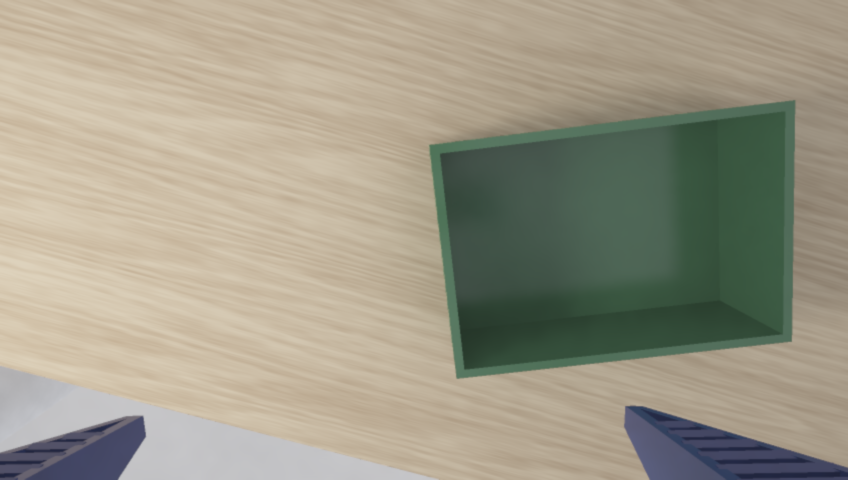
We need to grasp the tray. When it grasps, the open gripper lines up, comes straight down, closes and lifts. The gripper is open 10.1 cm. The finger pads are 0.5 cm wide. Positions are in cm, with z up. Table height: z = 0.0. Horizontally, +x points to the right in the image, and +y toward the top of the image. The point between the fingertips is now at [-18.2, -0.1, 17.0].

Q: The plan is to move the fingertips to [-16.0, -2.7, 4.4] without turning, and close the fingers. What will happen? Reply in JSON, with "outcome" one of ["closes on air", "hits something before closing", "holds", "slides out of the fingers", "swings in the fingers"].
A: {"outcome": "holds"}

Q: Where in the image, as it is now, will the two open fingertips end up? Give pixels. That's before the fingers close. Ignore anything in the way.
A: [345, 328] and [565, 323]

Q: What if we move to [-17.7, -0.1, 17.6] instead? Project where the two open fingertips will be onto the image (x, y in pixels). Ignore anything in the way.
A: [158, 440] and [665, 430]

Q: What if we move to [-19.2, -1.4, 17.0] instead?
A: [105, 477] and [574, 468]

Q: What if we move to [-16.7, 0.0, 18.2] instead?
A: [188, 456] and [731, 446]
